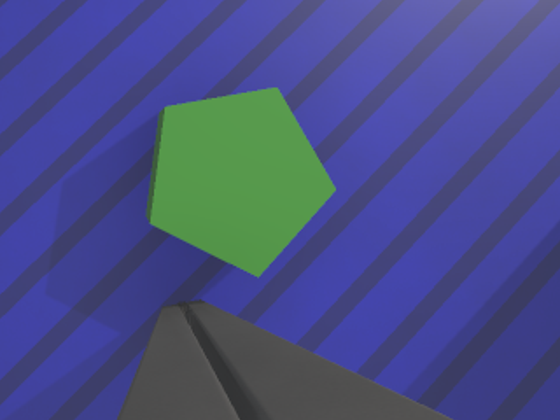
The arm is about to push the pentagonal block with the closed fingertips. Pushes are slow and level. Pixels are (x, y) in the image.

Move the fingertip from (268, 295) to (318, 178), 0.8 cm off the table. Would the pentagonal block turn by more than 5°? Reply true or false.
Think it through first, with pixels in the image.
In the image, it goes mostly up.
The center of mass is at (229, 174).
The push's line passes right of the center of mass.
Pushing up, right of the center of mass, turns it counterclockwise.
Answer: true
